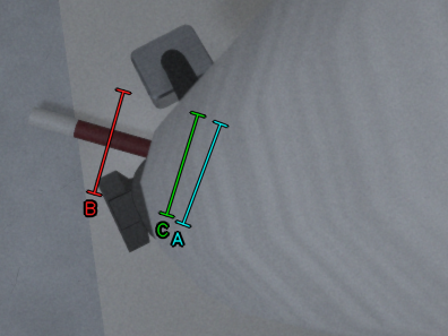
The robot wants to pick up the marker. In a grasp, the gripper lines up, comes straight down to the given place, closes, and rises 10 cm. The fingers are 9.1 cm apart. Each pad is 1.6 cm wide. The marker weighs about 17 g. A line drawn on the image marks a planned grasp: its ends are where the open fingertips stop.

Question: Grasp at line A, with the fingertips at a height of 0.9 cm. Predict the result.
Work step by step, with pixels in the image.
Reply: Open fingertips: [183, 224] and [220, 123]
Way in: clear.
Between the pads: nothing. They close 0.7 cm to the side of it.
Answer: The fingers miss it, and close on air.
